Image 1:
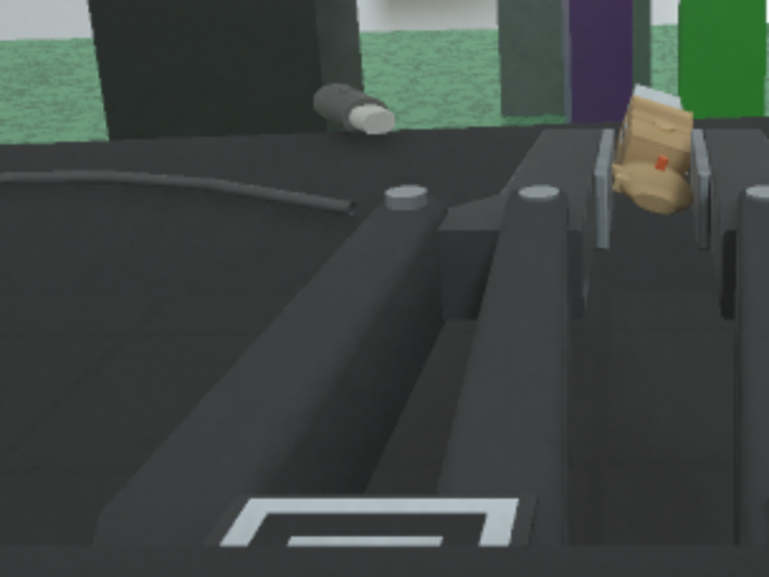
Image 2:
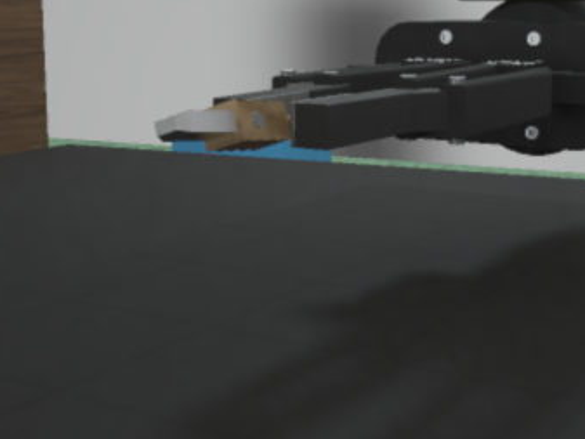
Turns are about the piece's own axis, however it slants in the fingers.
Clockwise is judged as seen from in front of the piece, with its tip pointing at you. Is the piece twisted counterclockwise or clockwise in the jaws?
Counterclockwise
